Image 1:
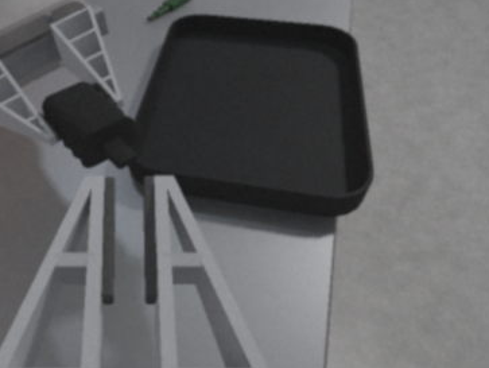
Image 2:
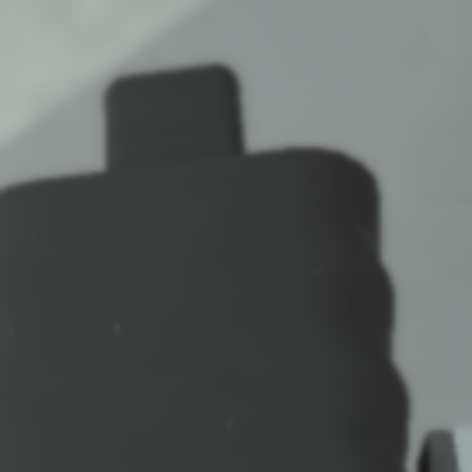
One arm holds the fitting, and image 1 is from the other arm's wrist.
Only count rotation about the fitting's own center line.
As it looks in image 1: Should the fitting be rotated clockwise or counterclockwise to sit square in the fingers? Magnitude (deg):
7.5° counterclockwise
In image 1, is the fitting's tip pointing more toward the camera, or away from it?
Toward
